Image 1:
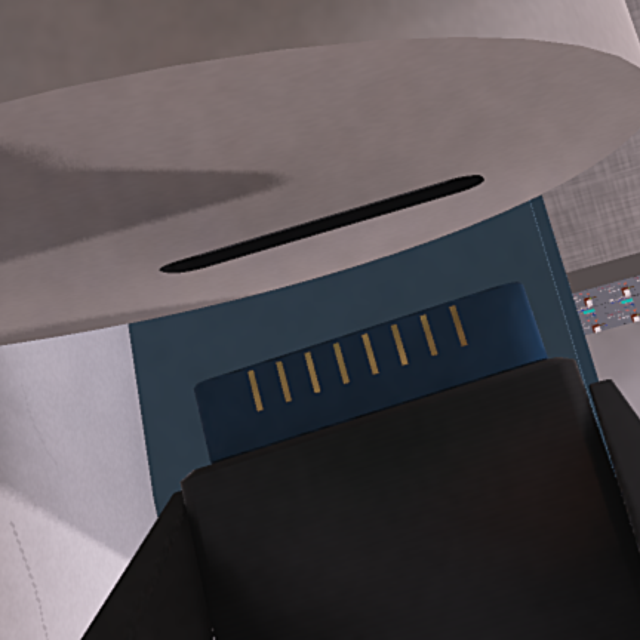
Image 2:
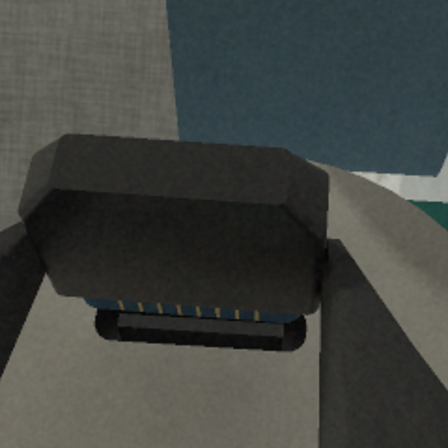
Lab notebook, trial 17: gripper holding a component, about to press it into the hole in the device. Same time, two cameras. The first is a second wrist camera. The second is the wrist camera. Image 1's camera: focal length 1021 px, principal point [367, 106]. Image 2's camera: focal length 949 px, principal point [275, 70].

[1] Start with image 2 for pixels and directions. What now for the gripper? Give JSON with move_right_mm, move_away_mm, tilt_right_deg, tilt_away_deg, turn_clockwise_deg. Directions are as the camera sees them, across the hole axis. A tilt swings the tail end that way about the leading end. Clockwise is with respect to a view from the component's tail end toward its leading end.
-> {"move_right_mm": 0.9, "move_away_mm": -0.2, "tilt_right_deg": 3, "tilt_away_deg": 1, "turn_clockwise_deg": -2}
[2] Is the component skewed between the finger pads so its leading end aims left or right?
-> Right
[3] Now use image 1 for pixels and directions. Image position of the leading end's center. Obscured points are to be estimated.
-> [356, 335]
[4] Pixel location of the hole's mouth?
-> [319, 226]
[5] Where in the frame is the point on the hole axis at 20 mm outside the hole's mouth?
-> [371, 442]
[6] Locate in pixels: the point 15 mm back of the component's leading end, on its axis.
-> [404, 504]
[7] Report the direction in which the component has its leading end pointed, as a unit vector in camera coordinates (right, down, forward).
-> [-0.28, -0.91, 0.31]
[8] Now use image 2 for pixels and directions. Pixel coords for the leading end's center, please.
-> [193, 293]
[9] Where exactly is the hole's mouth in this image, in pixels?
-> [201, 323]
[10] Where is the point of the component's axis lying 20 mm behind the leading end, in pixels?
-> [182, 230]
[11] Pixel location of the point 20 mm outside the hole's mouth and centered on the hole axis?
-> [198, 266]
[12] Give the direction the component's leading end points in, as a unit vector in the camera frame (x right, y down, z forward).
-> [0.00, 0.59, 0.81]
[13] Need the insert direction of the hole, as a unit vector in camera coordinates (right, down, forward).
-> [-0.04, 0.60, 0.80]
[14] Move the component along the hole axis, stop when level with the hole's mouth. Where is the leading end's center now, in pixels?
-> [194, 322]
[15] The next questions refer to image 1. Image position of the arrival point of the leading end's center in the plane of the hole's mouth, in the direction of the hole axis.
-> [329, 223]
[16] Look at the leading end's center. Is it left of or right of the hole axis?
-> Right
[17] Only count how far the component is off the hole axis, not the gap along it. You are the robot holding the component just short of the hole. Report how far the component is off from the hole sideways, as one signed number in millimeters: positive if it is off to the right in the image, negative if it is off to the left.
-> +0.9 mm
